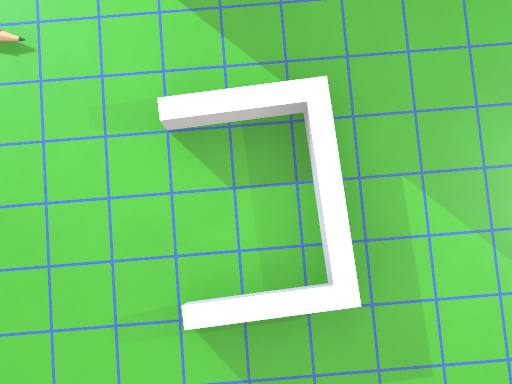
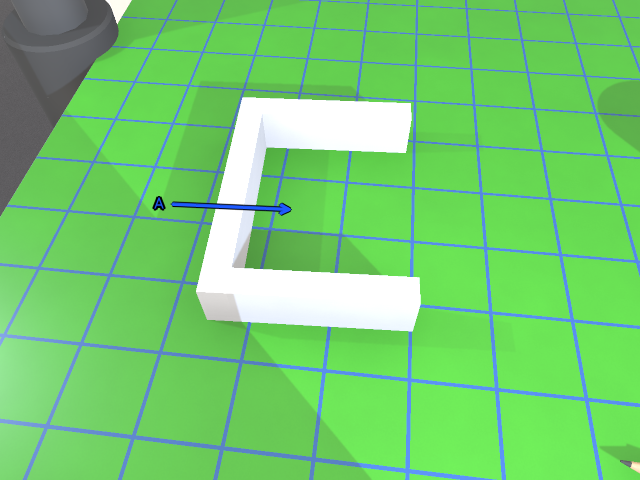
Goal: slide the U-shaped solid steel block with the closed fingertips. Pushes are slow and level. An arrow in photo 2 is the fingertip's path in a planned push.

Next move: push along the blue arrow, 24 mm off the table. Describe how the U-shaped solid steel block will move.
It slides, and turns counterclockwise by about 10° (seen from above).
